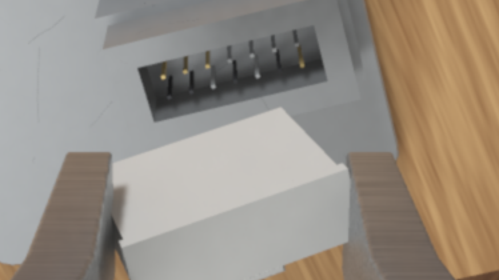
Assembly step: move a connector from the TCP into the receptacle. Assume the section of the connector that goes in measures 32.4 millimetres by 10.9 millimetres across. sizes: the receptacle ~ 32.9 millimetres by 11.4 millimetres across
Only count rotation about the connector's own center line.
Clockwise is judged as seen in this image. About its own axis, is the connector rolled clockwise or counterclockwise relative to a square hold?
counterclockwise
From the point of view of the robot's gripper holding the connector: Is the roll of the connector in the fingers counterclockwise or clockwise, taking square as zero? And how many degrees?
13 degrees counterclockwise
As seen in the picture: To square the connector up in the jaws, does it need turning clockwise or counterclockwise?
clockwise
